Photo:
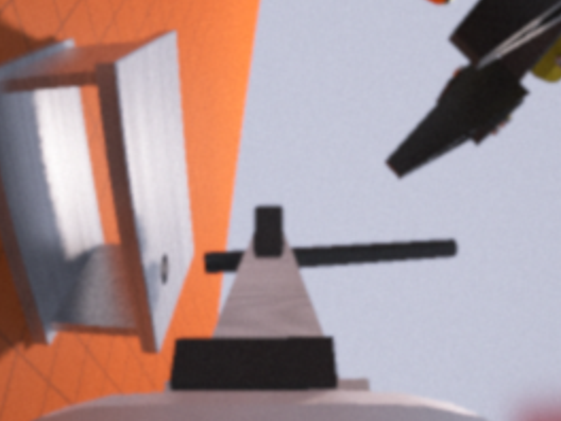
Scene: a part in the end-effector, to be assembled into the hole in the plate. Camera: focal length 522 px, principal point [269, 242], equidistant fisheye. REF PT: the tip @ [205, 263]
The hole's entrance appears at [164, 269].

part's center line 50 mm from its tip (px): [385, 252]
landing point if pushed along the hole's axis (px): [166, 262]
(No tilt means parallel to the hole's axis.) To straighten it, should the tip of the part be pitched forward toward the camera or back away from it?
The tip should be pitched back away from the camera.
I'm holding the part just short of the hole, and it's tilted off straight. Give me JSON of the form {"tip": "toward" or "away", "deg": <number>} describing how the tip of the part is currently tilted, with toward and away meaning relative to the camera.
{"tip": "toward", "deg": 19.1}
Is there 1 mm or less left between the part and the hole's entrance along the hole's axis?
no
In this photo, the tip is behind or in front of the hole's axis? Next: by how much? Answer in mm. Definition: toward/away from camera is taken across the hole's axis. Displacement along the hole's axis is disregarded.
behind, 1.8 mm
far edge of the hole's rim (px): [168, 269]
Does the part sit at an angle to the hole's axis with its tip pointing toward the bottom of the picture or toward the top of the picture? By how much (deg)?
down, 4.7°
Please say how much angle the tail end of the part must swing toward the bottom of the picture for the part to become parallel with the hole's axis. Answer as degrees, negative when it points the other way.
4.7
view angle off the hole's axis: 75.1°
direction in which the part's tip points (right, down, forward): [-0.96, 0.05, -0.27]
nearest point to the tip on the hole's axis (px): [203, 270]
